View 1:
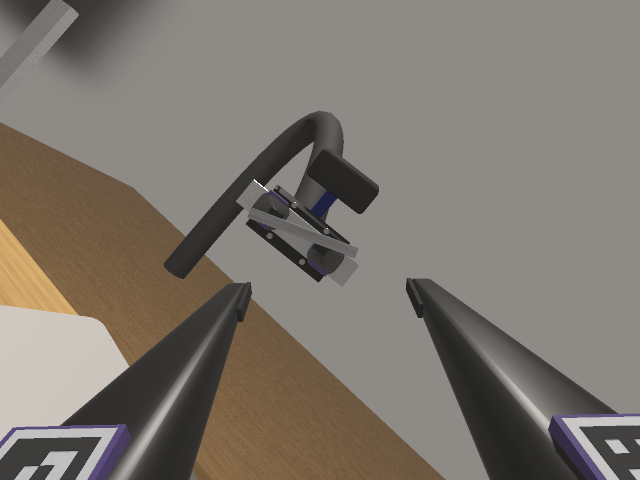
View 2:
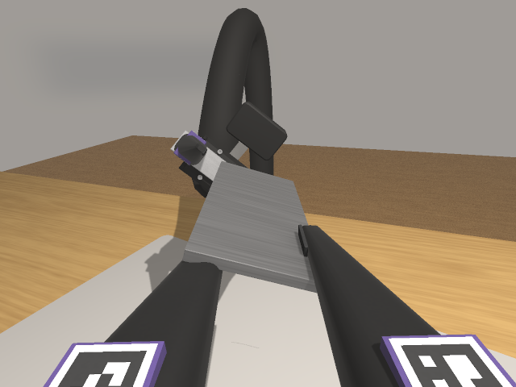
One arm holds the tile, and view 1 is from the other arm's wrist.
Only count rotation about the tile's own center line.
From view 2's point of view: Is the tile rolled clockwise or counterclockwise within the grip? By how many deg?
18° clockwise
